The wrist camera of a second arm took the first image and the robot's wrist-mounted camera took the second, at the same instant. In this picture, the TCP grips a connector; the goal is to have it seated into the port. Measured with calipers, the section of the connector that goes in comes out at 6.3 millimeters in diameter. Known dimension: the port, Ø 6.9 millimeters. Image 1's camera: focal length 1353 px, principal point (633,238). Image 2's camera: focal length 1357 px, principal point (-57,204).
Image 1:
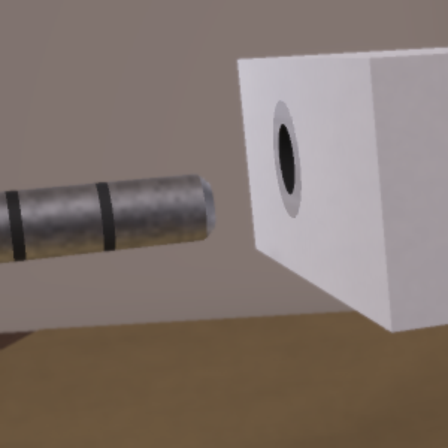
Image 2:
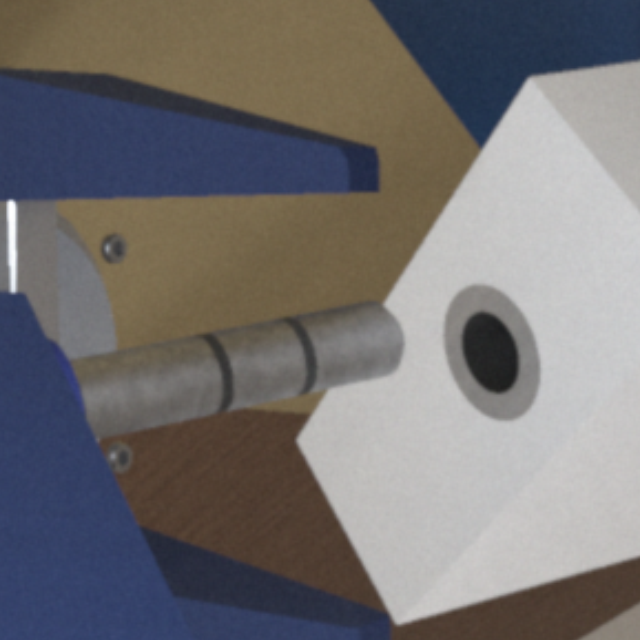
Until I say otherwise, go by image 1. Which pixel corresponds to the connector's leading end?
(210,205)
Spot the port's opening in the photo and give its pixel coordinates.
(286,159)
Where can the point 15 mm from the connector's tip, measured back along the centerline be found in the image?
(39,223)
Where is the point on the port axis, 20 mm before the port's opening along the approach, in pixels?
(66,179)
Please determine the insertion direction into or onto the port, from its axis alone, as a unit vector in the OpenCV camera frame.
[0.89, -0.12, 0.43]
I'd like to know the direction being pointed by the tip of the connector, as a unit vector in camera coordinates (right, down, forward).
[0.89, -0.12, 0.43]
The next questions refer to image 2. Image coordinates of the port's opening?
(490,352)
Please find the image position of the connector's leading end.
(387,336)
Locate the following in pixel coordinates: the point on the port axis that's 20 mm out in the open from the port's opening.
(281,397)
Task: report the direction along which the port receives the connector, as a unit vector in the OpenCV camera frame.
[0.94, -0.14, 0.30]
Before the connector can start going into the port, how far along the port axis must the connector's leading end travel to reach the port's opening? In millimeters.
7.7 mm
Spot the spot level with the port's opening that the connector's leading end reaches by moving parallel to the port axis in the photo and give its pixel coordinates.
(463,320)
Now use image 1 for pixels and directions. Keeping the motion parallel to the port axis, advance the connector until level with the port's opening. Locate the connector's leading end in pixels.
(291,197)
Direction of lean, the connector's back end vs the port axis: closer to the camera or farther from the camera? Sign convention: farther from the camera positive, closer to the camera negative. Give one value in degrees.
0
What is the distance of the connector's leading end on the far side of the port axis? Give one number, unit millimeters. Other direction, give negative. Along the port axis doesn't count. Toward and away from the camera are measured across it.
-0.2
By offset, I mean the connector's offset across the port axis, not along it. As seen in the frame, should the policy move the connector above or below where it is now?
Above
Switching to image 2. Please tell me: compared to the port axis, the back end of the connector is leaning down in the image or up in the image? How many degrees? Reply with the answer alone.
0 degrees
